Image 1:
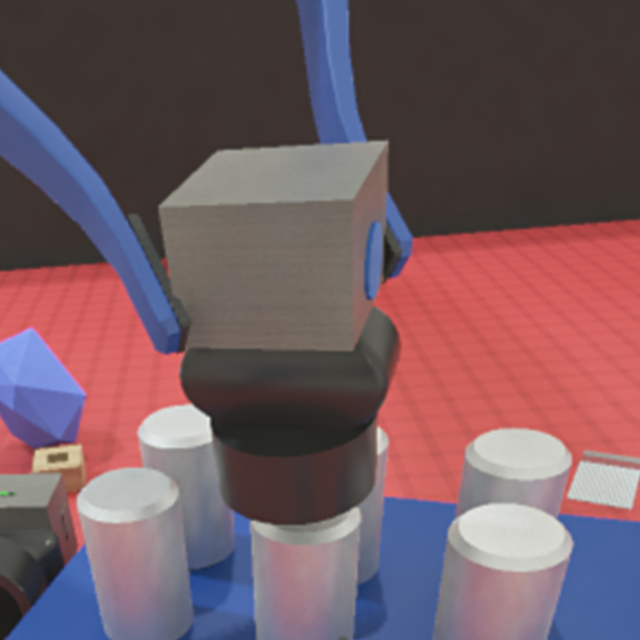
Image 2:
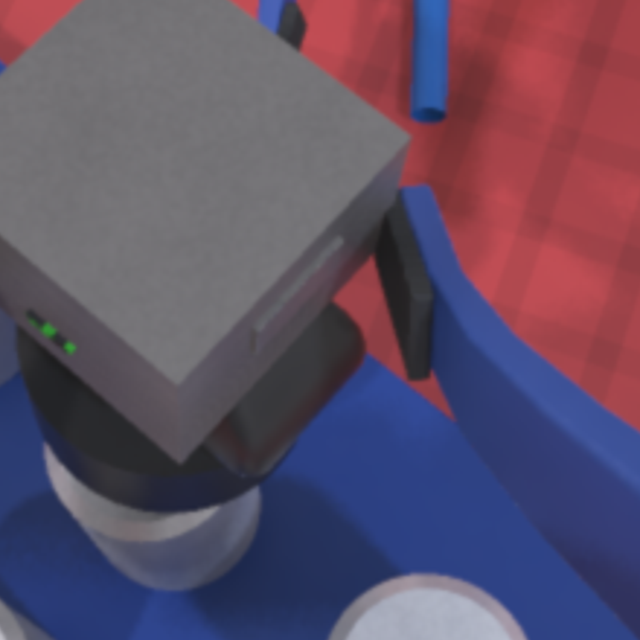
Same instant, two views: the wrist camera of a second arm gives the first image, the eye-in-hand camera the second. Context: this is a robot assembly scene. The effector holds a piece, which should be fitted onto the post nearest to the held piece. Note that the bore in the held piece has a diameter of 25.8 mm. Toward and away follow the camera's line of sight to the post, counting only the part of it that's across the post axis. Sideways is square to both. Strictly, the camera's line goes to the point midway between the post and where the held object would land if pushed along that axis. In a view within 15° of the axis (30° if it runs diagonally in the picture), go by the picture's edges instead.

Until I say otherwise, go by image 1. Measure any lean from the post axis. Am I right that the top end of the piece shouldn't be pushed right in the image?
No

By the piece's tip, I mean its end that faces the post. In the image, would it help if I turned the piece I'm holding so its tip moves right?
No

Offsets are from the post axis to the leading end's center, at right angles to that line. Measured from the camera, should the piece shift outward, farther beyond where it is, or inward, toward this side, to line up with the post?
Outward

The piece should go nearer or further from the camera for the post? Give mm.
Further, 6.3 mm.

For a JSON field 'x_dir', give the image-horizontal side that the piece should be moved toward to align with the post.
right

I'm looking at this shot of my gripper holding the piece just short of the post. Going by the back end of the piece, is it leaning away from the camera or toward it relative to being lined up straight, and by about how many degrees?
Toward the camera, 5°

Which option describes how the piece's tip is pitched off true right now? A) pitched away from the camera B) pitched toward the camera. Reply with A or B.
A

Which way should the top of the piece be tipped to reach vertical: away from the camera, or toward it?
away
